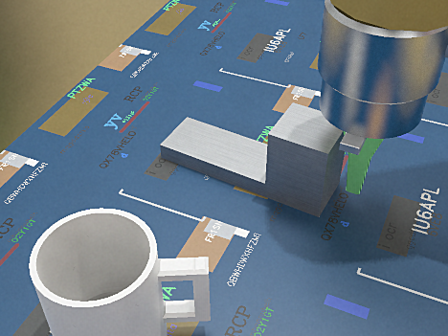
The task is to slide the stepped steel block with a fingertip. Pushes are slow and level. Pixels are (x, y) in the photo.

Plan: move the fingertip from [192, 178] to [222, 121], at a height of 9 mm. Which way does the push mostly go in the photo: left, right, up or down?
up

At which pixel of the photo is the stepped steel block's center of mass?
[277, 158]

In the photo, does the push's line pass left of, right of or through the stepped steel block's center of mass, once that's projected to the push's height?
Left of it

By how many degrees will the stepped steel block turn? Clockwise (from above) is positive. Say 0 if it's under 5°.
37
